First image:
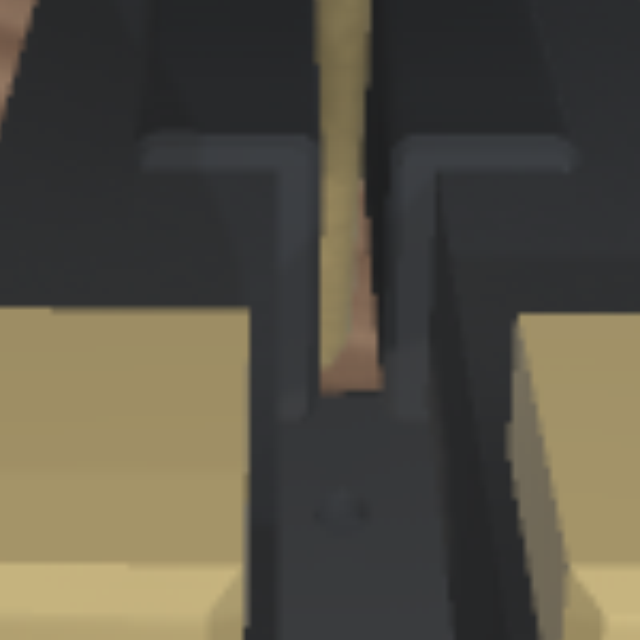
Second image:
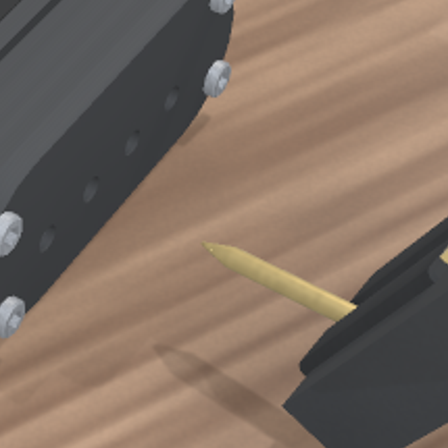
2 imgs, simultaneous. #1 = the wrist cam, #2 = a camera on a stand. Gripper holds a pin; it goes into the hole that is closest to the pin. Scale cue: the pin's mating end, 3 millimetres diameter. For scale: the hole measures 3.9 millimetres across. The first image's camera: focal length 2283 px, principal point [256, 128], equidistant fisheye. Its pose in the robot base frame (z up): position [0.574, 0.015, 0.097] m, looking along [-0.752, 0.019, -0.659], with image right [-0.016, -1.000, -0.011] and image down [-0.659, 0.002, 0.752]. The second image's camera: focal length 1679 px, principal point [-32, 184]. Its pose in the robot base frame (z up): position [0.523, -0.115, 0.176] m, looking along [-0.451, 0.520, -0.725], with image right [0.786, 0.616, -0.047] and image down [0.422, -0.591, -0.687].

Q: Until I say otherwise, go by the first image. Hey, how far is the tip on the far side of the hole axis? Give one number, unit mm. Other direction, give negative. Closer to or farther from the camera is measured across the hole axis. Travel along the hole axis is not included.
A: 1
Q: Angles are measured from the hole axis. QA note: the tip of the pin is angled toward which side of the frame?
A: Left
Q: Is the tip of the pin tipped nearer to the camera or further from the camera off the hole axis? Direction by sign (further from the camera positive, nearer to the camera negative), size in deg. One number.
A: 3
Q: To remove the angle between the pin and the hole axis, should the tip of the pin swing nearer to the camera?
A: Yes
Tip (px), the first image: [325, 366]
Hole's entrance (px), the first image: [341, 513]
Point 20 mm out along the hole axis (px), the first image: [332, 351]
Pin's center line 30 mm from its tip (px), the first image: [339, 75]
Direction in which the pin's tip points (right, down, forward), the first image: [0.00, 0.62, 0.79]
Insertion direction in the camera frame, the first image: [0.06, 0.66, 0.75]
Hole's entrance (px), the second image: [91, 189]
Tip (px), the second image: [202, 243]
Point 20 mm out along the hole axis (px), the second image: [222, 250]
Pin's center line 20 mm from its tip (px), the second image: [337, 309]
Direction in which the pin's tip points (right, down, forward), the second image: [-0.77, -0.40, 0.50]
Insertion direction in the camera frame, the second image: [-0.81, -0.40, 0.43]
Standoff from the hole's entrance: 17 mm
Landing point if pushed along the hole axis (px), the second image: [93, 192]
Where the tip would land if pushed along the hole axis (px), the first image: [334, 501]
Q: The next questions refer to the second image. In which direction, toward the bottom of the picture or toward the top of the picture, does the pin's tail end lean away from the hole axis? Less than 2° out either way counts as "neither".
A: neither
